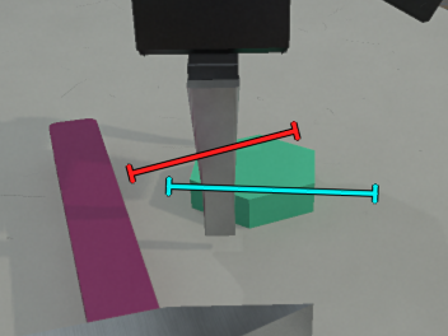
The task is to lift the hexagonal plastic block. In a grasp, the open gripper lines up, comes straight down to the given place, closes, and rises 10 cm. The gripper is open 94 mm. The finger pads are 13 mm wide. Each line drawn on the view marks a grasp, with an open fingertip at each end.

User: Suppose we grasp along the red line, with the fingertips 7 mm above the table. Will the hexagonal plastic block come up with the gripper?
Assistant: No
